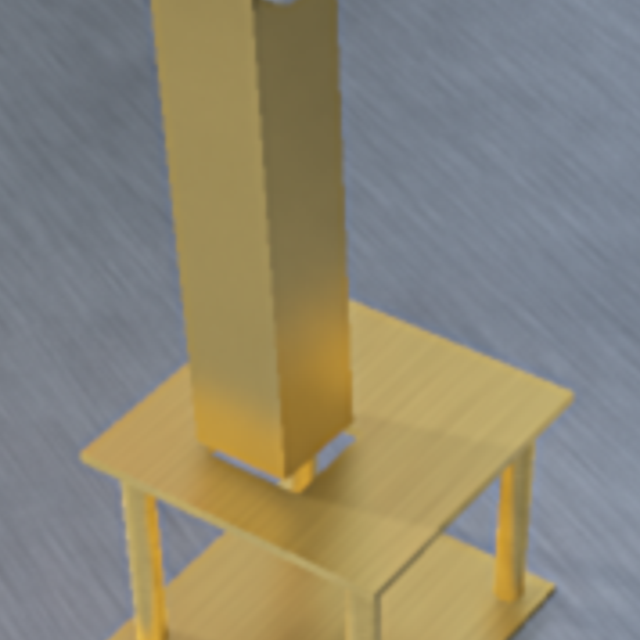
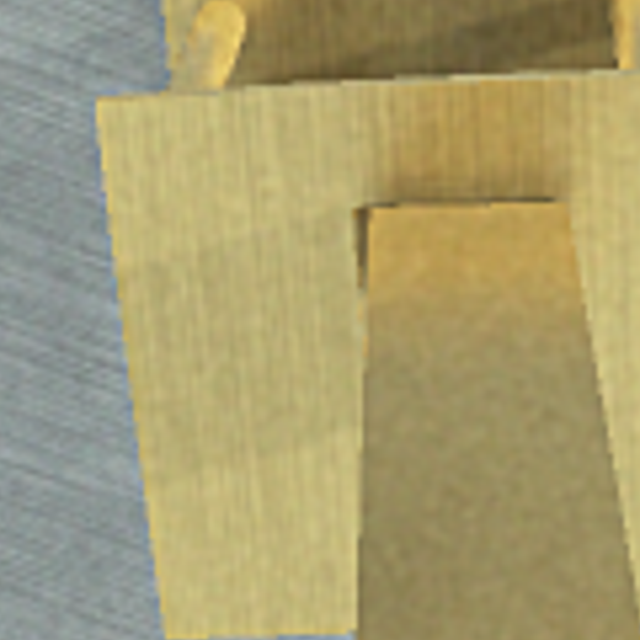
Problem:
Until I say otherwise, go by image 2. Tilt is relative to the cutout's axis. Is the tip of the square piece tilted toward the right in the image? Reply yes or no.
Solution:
no
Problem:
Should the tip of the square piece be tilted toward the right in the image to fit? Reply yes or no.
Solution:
yes
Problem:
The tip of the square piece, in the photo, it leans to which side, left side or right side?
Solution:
left
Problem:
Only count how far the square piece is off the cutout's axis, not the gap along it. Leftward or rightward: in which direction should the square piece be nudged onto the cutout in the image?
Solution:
Leftward
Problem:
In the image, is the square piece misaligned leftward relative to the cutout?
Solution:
No
